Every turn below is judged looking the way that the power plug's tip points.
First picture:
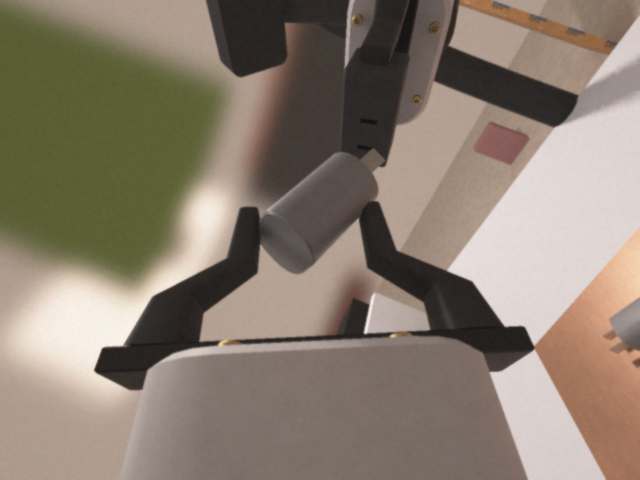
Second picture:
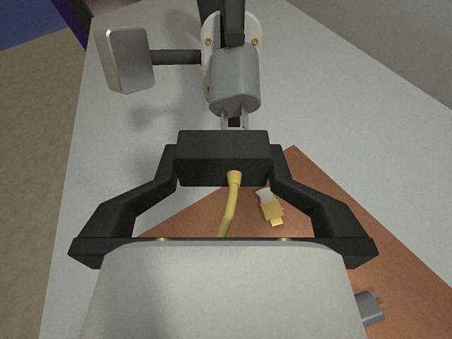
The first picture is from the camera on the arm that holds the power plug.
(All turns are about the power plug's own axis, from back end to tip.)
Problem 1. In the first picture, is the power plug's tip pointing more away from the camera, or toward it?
away

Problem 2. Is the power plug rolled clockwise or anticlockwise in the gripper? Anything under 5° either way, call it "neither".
clockwise
